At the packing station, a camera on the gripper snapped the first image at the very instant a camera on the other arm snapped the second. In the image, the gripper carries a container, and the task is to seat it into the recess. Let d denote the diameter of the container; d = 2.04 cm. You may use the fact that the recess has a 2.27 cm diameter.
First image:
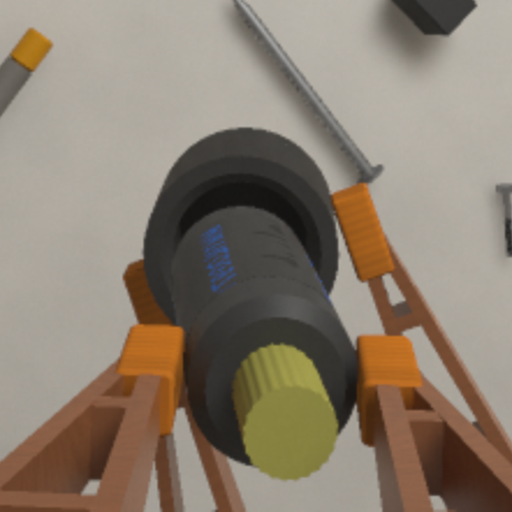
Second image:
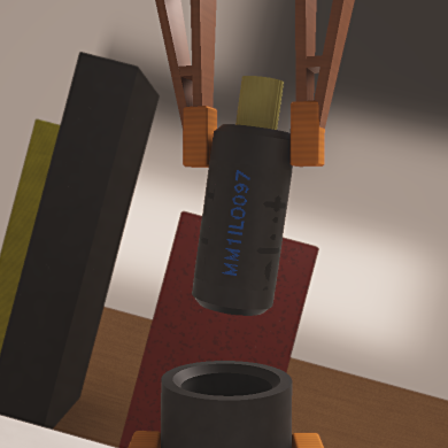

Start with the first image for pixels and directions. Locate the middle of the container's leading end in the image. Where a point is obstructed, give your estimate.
(238, 270)

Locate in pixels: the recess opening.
(240, 253)

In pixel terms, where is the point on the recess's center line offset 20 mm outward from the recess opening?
(236, 293)

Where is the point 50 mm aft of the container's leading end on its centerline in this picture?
(282, 407)

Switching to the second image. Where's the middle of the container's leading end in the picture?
(231, 306)

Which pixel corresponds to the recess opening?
(226, 378)

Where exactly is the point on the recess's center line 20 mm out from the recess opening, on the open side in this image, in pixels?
(227, 297)

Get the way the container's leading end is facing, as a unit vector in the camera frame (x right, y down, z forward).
[-0.13, 0.99, 0.07]

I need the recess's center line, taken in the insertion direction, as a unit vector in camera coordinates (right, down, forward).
[-0.01, 1.00, 0.03]

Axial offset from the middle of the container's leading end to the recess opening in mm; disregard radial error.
17.4 mm

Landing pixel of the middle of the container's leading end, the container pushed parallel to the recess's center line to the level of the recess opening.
(230, 375)

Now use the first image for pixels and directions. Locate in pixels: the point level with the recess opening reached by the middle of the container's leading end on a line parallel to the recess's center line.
(242, 238)

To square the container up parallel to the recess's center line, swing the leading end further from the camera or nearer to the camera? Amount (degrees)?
Nearer, 1°

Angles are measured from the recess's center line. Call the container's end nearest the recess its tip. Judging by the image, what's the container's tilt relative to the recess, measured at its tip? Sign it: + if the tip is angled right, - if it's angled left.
-8°

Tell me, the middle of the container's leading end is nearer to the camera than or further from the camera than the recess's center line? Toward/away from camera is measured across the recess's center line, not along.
Nearer

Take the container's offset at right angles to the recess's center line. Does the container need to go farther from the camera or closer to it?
Farther from the camera, by 2.6 mm.

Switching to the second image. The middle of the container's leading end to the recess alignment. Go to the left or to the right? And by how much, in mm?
Left, 1.0 mm

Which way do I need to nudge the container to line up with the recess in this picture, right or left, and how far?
Left, 1.0 mm
